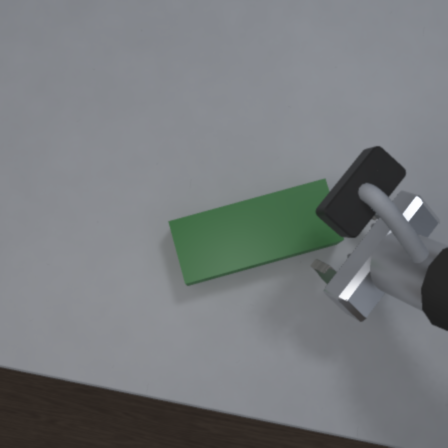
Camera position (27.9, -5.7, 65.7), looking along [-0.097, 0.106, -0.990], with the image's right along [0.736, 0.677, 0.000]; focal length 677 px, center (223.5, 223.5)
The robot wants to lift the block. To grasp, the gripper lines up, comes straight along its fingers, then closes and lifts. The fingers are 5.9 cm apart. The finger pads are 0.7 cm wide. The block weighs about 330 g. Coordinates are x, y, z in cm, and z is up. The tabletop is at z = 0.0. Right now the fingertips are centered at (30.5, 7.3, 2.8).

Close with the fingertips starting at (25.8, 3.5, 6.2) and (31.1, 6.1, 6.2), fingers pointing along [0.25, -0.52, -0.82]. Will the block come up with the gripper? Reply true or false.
false
